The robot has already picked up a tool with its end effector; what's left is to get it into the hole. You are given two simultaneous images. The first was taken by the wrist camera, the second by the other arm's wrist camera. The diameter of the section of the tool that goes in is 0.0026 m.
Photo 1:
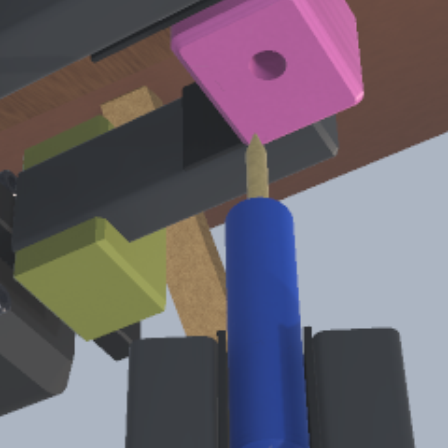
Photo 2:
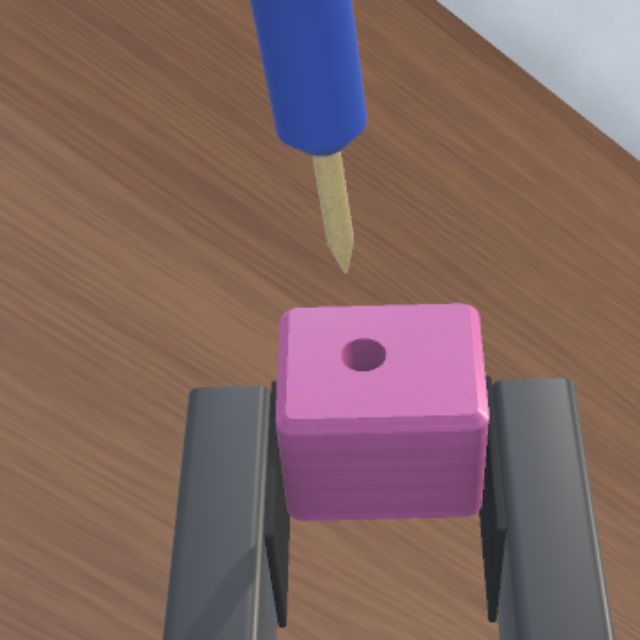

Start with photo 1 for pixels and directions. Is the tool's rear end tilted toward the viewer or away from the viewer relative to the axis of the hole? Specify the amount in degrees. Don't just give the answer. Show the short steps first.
If it were straight, the tool would be seen about 44° from end-on
It's seen about 38° from end-on
Its rear end leans 44 - 38 = 6° toward the viewer, so its tip points away from the viewer
=> toward, 6 degrees
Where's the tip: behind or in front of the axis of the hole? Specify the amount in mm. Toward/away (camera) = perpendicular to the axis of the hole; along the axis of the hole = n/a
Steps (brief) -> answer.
Photo 1: tip at (255, 134), hole at (267, 65)
Photo 2: tip at (345, 272), hole at (363, 354)
Let g be the gap along the axis, d the offset away from photo 1's camera, and s the offset to the right in photo 1
s ≈ -2.0 mm
In photo 1 it looks 8.1 mm out along the axis: 0.65 g + 0.76 d + 0.01 s = 8.1
In photo 2 it looks 8.0 mm out along the axis: 0.7 g - 0.34 d + 0.63 s = 8.0
Solving: g = 13.0 mm, d = -0.4 mm
=> in front, 0.4 mm
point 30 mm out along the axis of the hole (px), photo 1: (276, 238)
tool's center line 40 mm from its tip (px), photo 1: (266, 373)
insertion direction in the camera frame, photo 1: [-0.04, -0.85, 0.53]
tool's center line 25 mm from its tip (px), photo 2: (306, 32)
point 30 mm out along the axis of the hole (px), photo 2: (353, 112)
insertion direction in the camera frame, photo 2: [0.02, 0.60, 0.80]
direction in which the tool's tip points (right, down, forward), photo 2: [0.11, 0.64, 0.76]
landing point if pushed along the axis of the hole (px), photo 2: (350, 365)
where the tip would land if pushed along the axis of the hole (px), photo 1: (252, 63)
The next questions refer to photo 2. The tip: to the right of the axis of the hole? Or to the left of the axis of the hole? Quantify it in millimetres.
left, 1.4 mm
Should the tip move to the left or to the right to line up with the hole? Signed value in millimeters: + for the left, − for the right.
-1.4
